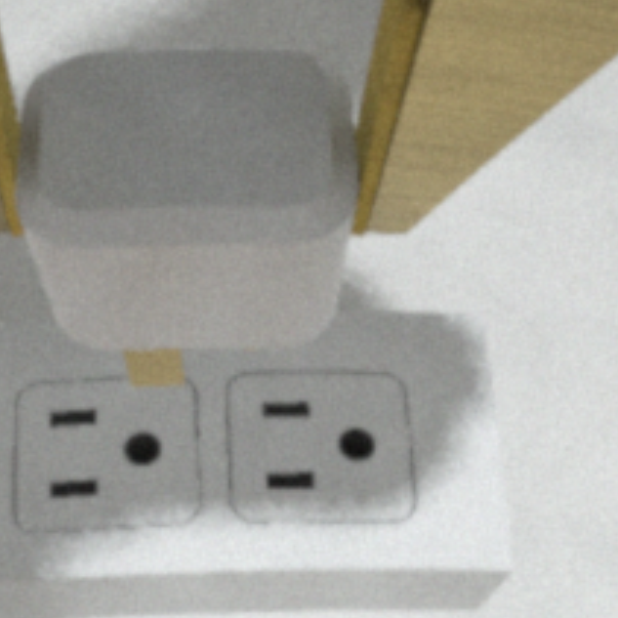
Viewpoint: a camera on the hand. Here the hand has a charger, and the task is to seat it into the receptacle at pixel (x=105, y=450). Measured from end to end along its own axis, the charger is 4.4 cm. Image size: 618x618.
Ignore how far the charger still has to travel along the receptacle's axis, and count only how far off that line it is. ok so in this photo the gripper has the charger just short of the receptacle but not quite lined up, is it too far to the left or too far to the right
too far to the right
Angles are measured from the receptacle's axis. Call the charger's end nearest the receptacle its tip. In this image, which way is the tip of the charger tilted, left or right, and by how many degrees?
Right, 2 degrees
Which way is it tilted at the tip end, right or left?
right
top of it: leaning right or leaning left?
left
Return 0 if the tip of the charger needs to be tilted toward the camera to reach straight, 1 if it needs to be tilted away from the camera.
0
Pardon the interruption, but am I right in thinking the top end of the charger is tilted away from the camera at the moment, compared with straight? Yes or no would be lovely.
No
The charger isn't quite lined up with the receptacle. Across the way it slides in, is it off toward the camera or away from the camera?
toward
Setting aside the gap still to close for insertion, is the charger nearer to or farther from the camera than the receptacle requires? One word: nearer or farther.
nearer
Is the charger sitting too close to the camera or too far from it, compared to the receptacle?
Too close
